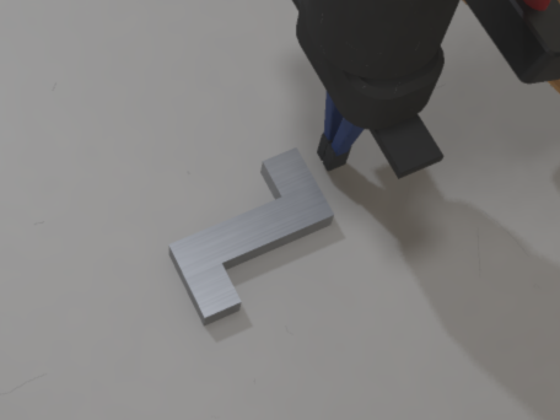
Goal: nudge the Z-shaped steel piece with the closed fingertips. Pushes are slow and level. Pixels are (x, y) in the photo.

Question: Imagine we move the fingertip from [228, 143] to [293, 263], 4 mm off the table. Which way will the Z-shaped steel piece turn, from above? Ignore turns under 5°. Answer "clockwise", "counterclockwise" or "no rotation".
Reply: clockwise
